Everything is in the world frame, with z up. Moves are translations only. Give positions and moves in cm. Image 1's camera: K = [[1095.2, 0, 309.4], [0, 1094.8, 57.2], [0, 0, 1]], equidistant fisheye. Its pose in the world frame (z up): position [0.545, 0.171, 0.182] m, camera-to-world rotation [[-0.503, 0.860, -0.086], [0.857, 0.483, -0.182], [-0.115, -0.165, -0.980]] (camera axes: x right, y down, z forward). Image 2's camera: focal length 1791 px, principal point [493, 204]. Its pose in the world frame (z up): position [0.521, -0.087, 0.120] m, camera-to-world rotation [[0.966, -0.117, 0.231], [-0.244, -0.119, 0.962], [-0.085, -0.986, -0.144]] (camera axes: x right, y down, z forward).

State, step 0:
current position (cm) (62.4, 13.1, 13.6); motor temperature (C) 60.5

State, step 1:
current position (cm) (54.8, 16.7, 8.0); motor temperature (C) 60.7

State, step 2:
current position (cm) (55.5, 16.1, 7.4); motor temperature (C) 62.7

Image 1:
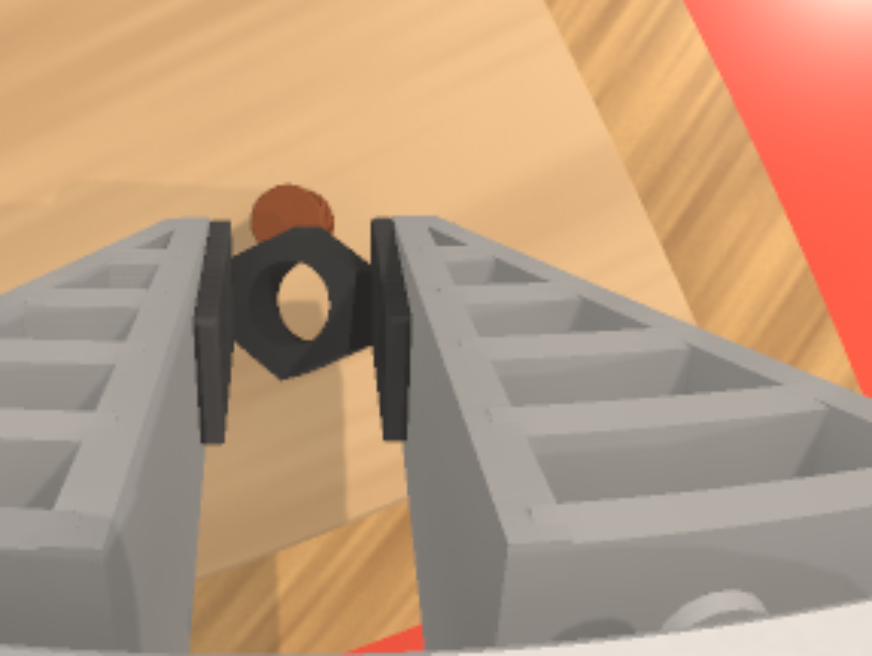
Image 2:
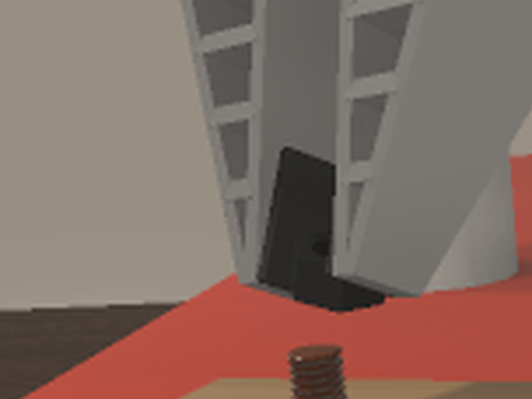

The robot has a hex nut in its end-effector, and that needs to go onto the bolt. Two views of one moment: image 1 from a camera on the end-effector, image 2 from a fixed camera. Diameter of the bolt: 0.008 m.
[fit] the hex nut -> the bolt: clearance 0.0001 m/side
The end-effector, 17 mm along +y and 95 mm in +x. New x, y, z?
(65.0, 17.8, 7.4)
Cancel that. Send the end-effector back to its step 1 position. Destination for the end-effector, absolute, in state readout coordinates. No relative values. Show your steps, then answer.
Now at (55.5, 16.1, 7.4)
Move by (-0.7, 0.6, 0.6)
x: 55.5 - 0.7 = 54.8
y: 16.1 + 0.6 = 16.7
z: 7.4 + 0.6 = 8.0
Answer: (54.8, 16.7, 8.0)
